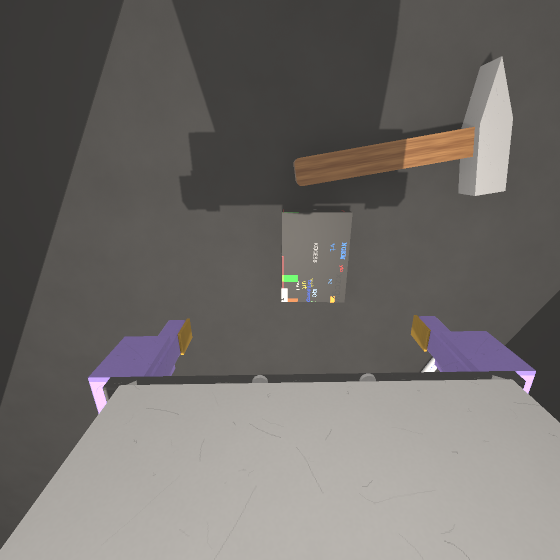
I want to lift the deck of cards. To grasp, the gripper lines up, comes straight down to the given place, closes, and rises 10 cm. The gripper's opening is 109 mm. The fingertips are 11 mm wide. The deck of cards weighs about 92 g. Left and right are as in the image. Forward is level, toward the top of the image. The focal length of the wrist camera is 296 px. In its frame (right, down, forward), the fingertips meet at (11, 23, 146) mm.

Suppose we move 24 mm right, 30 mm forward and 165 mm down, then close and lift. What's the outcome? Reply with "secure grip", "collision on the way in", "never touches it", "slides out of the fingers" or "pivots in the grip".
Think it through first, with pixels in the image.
Open fingertips: (258, 215) and (370, 213)
Their height above the table: 8 mm
Way in: clear.
The fingers overlap it by 10 mm from their tips.
Width at the pads: 65 mm
Once gripped, the pads press on it head-on.
Weight: about 92 g
Center of mass: (314, 257), 44 mm horizontally from the middle of where it's gripped
The pads can hold that.
Answer: secure grip

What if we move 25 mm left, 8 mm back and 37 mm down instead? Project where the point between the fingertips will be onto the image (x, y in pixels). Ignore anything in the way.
(256, 307)

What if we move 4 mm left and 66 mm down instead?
(289, 278)
